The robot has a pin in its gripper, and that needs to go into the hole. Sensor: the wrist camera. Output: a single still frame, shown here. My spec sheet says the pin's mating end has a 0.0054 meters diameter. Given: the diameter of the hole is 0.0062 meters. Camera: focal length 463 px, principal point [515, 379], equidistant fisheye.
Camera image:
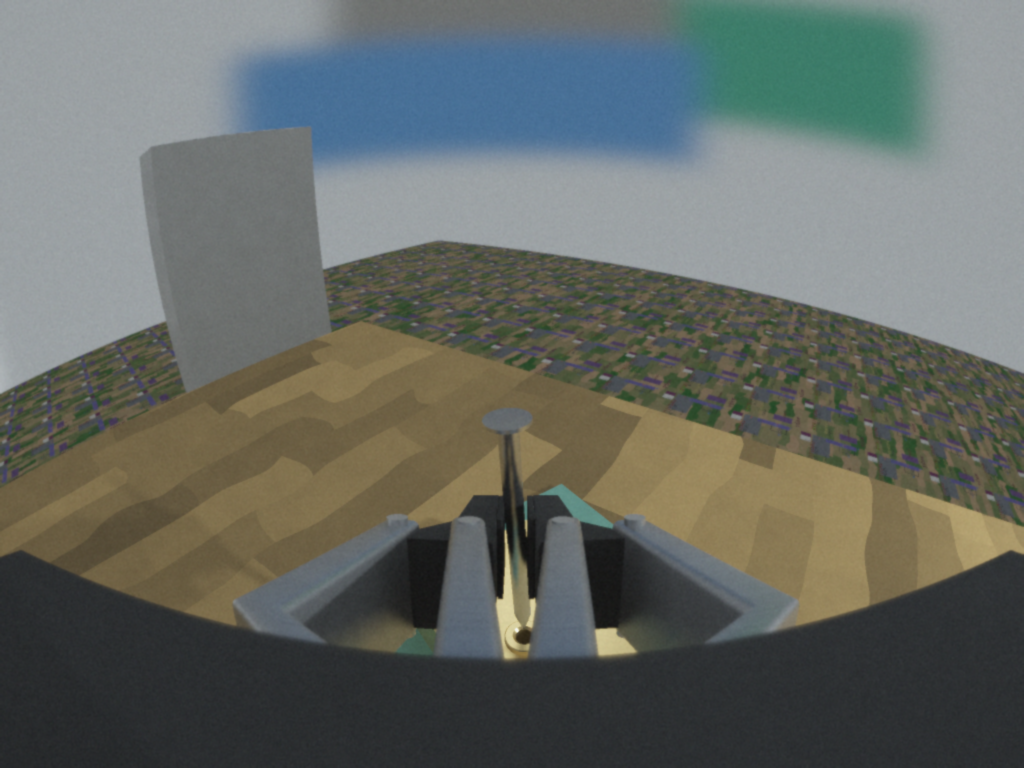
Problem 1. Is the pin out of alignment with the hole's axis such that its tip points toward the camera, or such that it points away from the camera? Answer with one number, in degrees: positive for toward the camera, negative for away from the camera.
+4.8
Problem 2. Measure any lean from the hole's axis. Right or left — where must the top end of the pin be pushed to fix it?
It must be pushed to the right.
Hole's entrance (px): [524, 635]
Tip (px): [523, 628]
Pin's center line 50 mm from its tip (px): [514, 514]
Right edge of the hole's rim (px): [533, 635]
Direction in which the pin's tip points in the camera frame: [0.06, 0.93, 0.37]
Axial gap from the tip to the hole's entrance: 4.9 mm
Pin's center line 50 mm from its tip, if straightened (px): [526, 524]
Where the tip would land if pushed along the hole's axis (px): [523, 635]
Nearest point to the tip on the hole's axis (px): [524, 627]
